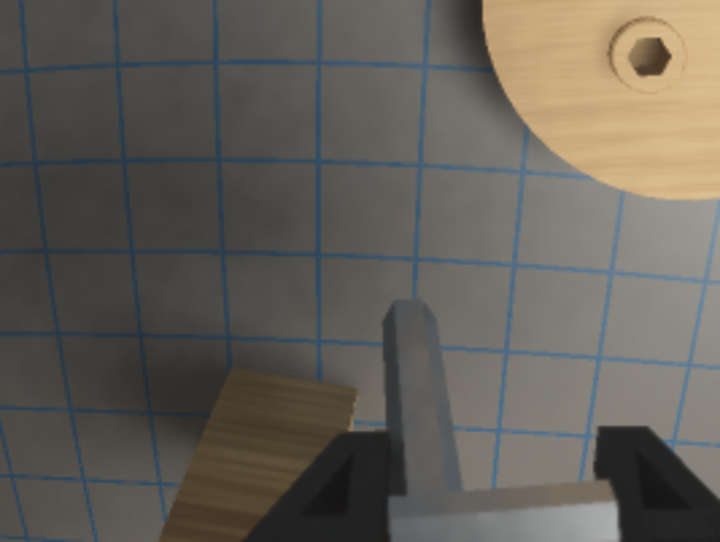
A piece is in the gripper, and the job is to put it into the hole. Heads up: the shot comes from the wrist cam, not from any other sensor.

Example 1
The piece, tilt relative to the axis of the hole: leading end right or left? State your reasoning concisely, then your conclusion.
Leading end at [409, 319]
30 mm back along its center line: [422, 454]
If it were straight, that would be at [388, 462]
The difference has a component of 34.4 px right
At about 11.05 px/mm, that's 34.4 / 11.05 = 3.1 mm
Its rear end leans asin(3.1 / 30) = 6° that way, so its leading end points left
Answer: left
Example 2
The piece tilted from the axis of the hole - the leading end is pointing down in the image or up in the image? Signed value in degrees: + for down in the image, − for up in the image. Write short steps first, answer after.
Leading end at [409, 319]
30 mm back along its center line: [422, 454]
If it were straight, that would be at [388, 462]
The difference has a component of 7.3 px up in the image
At about 9.23 px/mm, that's 7.3 / 9.23 = 0.8 mm
Its rear end leans asin(0.8 / 30) = 2° that way, so its leading end points down in the image
Answer: 2
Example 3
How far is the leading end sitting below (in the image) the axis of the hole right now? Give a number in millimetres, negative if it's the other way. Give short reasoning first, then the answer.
Leading end at [409, 319], hole at [649, 57]
Gap along the axis ≈ 42.3 mm
Pushed straight in, it lands at [426, 202]
Its miss has a component of 149.9 px down in the image
Scale that way ≈ 6.31 px/mm
Offset = 149.9 / 6.31 = 23.8 mm
Answer: 23.8
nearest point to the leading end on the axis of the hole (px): [710, 127]
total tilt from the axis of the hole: 6°
